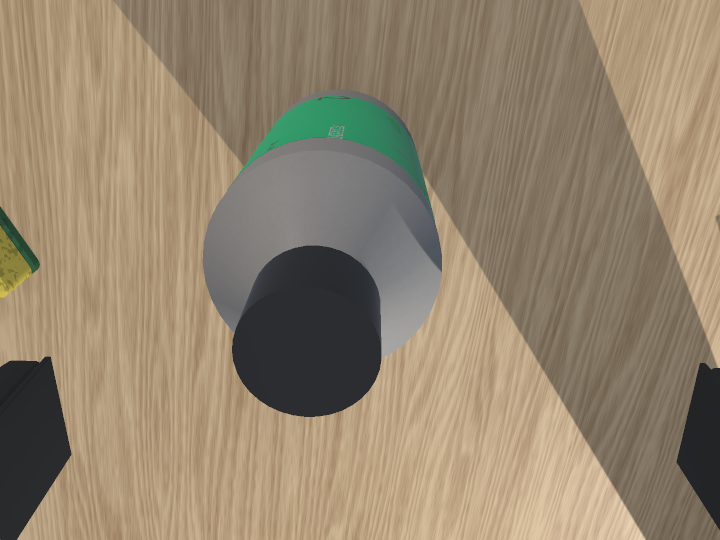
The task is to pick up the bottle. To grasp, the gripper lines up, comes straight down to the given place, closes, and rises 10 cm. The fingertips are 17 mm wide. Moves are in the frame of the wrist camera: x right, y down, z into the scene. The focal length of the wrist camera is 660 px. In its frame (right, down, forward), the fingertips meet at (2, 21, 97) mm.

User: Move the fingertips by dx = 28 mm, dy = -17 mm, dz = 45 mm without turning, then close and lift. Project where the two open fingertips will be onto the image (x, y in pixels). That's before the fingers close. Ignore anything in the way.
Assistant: (287, 284) and (715, 287)

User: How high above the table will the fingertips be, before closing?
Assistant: 112 mm

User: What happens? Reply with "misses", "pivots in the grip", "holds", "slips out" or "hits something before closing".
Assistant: hits something before closing
